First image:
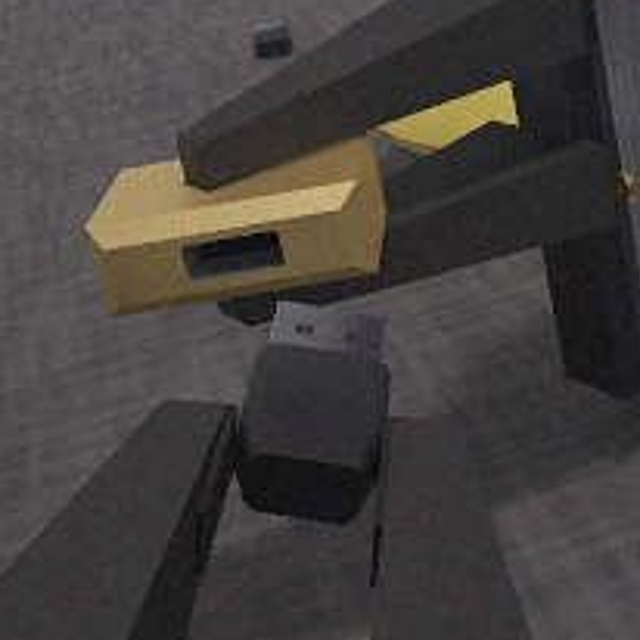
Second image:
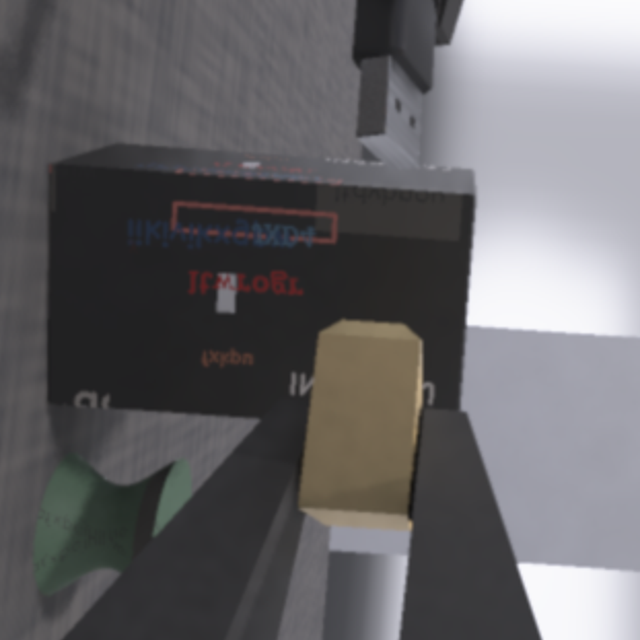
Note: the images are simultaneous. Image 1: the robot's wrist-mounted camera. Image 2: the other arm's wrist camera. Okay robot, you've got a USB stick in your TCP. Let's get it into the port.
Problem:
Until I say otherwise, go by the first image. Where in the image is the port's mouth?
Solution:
(233, 256)
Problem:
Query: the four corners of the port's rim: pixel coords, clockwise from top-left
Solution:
(180, 246), (277, 229), (286, 265), (189, 282)
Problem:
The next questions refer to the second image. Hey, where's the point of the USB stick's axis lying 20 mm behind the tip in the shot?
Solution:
(395, 27)
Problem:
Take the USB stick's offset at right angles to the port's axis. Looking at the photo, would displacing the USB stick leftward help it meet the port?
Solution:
No
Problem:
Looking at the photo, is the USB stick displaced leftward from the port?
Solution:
Yes
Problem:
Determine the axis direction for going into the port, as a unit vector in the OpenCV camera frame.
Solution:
[-0.07, 0.93, -0.37]
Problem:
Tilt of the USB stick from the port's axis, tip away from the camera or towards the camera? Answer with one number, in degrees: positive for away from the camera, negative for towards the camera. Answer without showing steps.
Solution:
0
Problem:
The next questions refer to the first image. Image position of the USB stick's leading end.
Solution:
(329, 326)
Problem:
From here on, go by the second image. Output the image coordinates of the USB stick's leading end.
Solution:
(388, 153)
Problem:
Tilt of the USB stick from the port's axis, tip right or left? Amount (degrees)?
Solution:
Right, 2°
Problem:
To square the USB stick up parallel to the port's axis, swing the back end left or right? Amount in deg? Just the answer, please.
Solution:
Right, 2°
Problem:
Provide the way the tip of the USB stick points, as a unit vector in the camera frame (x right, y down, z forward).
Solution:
[-0.03, 0.93, -0.37]
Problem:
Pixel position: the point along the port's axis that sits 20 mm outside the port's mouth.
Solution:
(392, 216)
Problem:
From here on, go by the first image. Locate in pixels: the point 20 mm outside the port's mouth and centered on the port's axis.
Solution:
(206, 328)
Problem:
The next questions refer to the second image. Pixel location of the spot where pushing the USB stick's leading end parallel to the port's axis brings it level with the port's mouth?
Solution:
(370, 322)
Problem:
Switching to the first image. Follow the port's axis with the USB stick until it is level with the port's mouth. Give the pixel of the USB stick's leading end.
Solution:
(347, 240)
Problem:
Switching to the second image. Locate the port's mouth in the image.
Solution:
(379, 348)
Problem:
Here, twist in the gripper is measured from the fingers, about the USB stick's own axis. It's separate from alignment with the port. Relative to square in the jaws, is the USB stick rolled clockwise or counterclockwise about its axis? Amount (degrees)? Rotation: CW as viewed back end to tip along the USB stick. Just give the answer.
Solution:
Clockwise, 6°
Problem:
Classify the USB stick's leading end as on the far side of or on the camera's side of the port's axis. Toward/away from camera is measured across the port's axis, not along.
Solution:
Camera's side
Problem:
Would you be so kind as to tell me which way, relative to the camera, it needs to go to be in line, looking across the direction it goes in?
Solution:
Away from the camera
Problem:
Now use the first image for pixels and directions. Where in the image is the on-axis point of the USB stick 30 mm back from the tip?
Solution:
(303, 484)
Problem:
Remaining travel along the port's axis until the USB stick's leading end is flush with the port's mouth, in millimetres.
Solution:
23.9 mm
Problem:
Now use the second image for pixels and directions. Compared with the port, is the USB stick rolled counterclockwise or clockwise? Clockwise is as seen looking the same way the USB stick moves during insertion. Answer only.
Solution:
Clockwise
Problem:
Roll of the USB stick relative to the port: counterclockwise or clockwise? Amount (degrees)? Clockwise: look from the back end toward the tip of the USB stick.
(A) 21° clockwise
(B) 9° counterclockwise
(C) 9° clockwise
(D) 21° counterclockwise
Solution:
A
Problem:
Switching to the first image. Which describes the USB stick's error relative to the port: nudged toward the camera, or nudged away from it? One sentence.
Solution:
It's nudged toward the camera.
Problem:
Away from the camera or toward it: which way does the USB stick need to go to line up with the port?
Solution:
away
